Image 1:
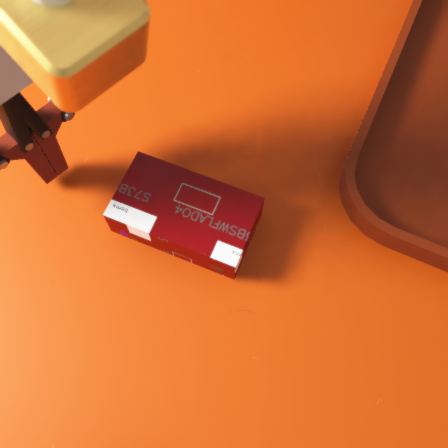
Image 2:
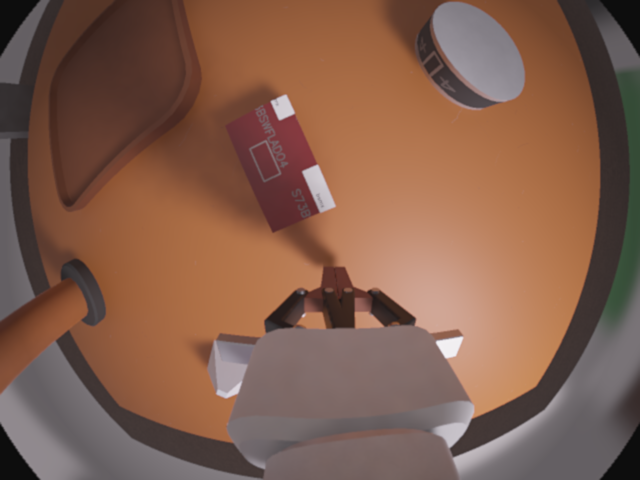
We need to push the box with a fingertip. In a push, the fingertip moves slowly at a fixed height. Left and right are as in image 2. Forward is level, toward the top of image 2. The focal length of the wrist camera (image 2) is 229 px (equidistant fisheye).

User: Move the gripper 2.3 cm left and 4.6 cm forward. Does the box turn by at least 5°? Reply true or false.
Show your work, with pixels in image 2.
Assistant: The push goes from [334, 272] to [300, 207].
In image 2, it goes mostly up.
The center of mass is at [281, 163].
The push's line passes through the center of mass.
Pushing up, through the center of mass, slides it with almost no turn.
Answer: false
